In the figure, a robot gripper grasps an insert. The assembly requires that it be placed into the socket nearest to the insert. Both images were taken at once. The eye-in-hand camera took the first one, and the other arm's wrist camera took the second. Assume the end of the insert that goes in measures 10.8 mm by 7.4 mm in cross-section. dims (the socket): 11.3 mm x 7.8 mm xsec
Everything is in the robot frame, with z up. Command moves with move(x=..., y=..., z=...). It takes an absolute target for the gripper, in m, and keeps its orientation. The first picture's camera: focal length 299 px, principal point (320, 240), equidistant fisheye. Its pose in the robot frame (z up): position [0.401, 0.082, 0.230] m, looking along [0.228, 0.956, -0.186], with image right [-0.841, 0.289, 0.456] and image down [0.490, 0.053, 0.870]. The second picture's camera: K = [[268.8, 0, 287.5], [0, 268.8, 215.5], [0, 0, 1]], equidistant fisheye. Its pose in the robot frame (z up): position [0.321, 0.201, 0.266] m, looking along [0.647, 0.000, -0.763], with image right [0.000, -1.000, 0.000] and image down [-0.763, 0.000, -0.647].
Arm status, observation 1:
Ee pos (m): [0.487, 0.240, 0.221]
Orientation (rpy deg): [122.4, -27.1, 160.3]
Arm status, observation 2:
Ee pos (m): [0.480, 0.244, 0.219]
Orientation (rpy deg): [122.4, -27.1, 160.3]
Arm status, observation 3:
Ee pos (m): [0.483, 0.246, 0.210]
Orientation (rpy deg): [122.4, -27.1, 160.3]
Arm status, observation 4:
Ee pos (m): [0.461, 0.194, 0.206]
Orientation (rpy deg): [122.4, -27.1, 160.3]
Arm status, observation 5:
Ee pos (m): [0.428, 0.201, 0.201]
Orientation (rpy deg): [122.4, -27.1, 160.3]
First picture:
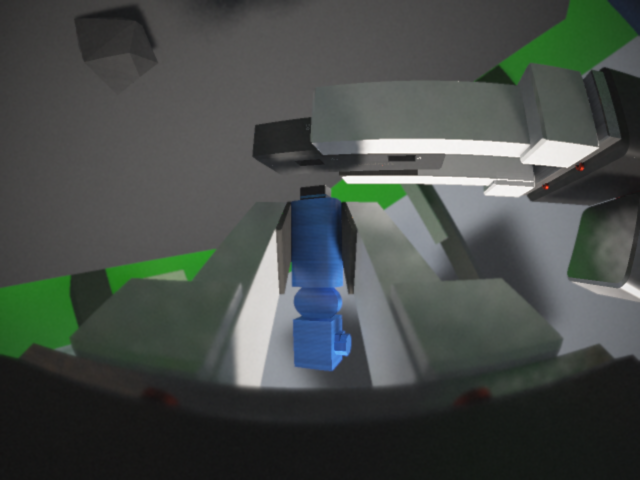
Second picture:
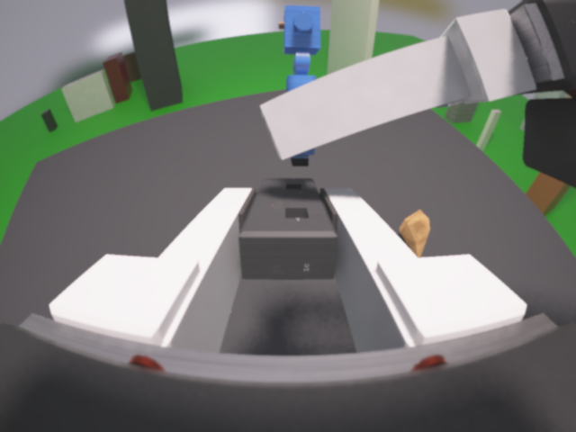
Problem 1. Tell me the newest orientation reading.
[122.4, -27.1, 160.3]
